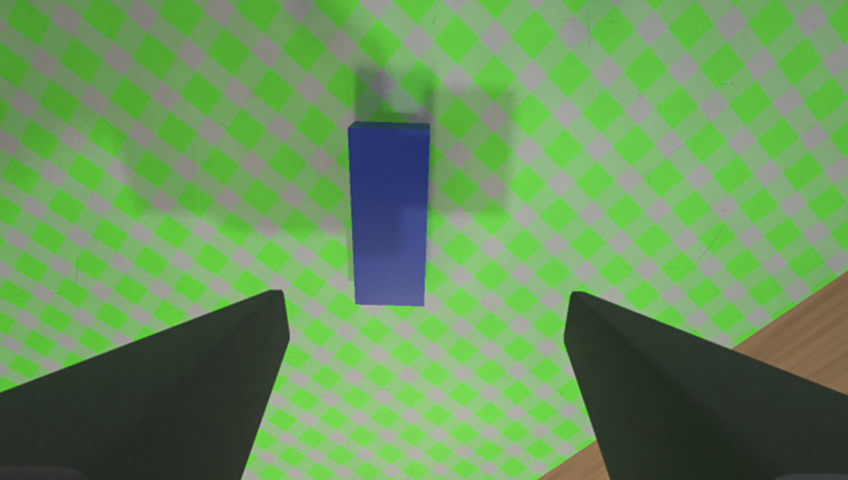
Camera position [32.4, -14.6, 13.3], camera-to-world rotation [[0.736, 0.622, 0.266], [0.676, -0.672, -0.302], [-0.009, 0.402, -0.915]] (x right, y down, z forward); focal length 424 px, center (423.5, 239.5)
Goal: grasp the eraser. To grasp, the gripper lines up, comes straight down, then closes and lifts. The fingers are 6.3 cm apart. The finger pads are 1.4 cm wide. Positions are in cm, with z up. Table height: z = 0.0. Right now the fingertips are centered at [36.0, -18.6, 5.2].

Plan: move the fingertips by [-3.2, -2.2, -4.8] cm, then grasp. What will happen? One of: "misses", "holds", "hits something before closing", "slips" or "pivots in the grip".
hits something before closing

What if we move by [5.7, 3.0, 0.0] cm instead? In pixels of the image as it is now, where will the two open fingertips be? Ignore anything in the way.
[553, 373] and [816, 375]

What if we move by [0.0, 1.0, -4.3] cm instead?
[348, 215] and [549, 217]
